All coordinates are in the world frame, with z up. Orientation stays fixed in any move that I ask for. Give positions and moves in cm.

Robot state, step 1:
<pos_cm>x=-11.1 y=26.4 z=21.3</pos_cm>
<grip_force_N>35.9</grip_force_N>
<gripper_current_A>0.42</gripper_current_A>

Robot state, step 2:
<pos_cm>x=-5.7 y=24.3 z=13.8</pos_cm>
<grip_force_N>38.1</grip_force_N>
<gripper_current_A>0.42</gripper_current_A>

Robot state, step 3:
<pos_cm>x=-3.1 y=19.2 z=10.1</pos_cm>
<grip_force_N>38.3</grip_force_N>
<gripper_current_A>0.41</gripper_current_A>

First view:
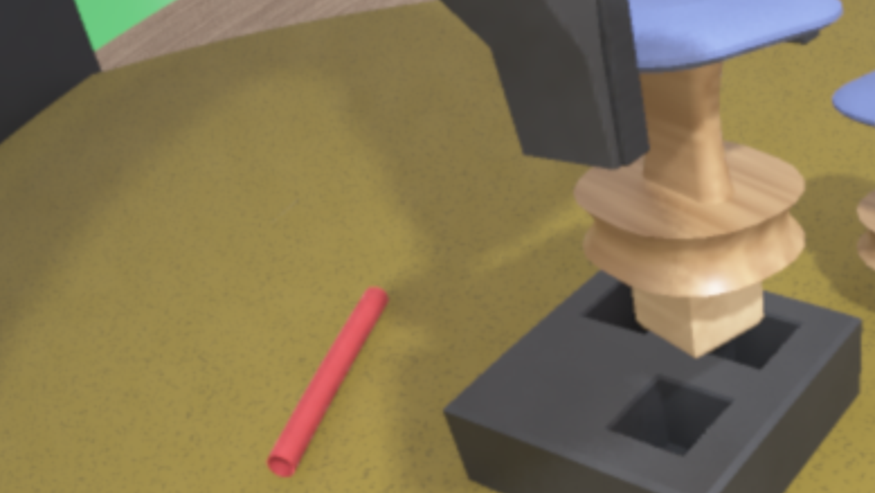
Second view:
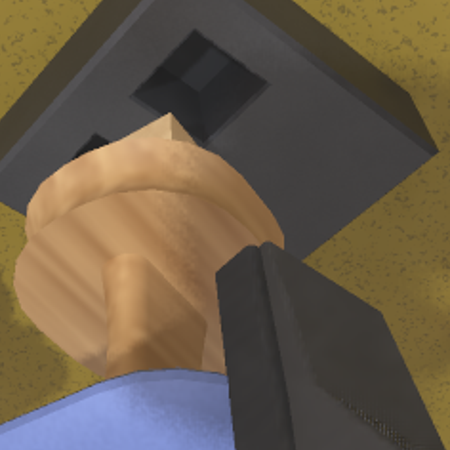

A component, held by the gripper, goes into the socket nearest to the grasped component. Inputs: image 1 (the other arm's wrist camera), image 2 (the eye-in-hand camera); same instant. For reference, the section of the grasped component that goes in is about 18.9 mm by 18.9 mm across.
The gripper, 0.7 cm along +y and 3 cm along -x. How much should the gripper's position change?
x=-3.0 y=0.7 z=0.0
